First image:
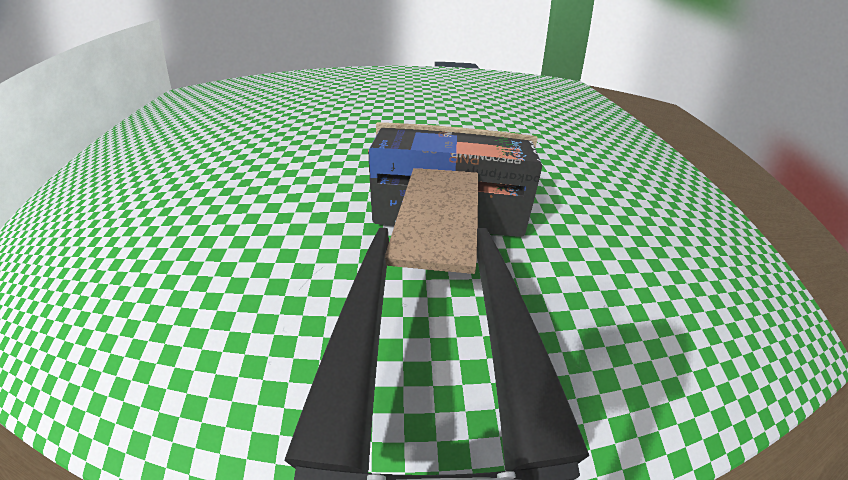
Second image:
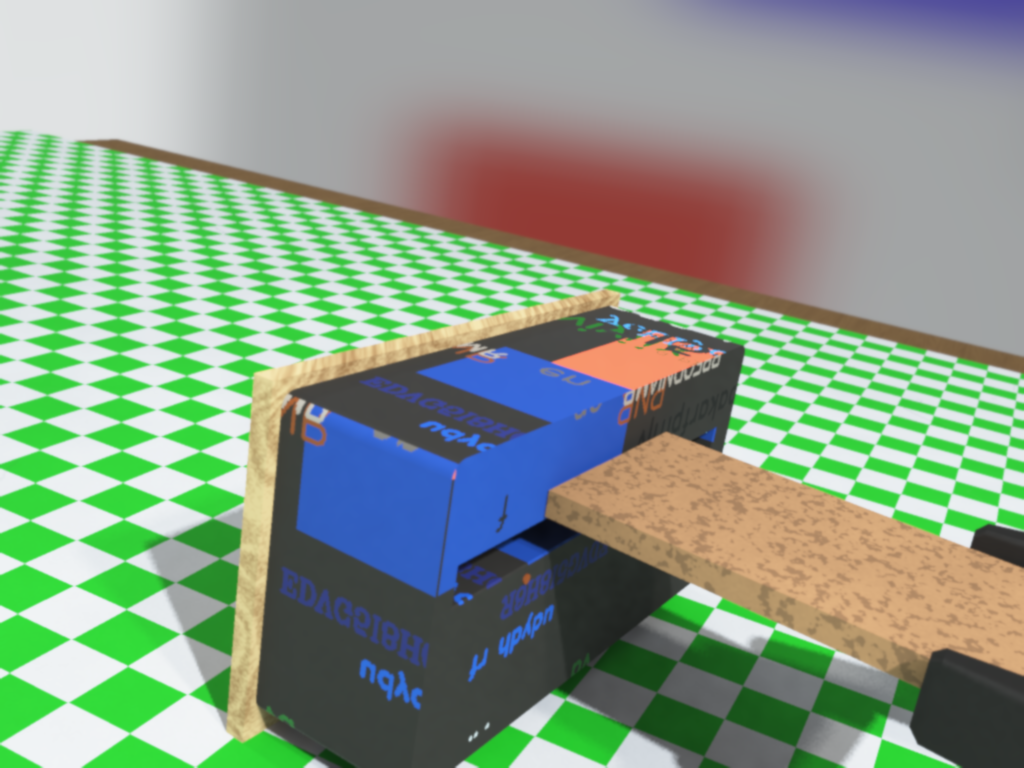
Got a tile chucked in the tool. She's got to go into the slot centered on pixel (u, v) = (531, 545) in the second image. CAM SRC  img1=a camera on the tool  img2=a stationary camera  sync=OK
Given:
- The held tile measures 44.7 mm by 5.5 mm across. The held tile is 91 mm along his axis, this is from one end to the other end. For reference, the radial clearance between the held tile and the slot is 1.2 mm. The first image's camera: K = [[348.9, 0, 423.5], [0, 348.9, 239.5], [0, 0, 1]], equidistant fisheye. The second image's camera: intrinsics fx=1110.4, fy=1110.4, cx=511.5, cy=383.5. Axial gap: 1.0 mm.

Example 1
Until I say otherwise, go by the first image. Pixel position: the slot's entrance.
x=409, y=180

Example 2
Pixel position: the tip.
x=445, y=173

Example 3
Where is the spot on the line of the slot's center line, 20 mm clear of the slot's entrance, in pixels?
x=405, y=195

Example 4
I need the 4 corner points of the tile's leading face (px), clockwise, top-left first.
x=413, y=168, x=478, y=172, x=477, y=179, x=413, y=174

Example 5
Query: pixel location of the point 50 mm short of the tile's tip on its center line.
x=438, y=216

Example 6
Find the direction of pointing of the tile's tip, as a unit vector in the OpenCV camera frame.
[0.13, -0.64, 0.75]

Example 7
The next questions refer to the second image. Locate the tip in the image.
x=609, y=470

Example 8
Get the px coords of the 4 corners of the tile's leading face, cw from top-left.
x=548, y=489, x=665, y=431, x=660, y=454, x=544, y=516

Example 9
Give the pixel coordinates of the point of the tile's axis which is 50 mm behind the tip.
x=846, y=569

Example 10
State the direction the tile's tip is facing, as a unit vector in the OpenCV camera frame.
[-0.80, -0.31, 0.52]

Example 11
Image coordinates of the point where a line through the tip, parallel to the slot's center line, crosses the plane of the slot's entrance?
x=604, y=468

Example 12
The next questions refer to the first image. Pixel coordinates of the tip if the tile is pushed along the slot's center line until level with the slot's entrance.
x=445, y=172

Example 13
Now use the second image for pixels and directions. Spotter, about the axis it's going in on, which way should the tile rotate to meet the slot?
Clockwise

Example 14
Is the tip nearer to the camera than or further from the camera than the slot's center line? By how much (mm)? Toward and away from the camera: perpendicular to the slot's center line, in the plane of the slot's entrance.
Further, 18.4 mm

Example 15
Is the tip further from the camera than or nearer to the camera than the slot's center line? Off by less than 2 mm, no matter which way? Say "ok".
Further

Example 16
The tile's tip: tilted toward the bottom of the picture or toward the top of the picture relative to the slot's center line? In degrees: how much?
Up, 2°

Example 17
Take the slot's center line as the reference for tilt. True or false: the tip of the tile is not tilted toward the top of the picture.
False

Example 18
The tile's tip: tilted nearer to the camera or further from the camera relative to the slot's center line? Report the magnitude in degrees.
Further, 2°

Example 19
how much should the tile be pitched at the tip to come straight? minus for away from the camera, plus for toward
+2°

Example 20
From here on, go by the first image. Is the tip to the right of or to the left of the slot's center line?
Right

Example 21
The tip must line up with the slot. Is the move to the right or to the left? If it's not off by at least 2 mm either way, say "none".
Left
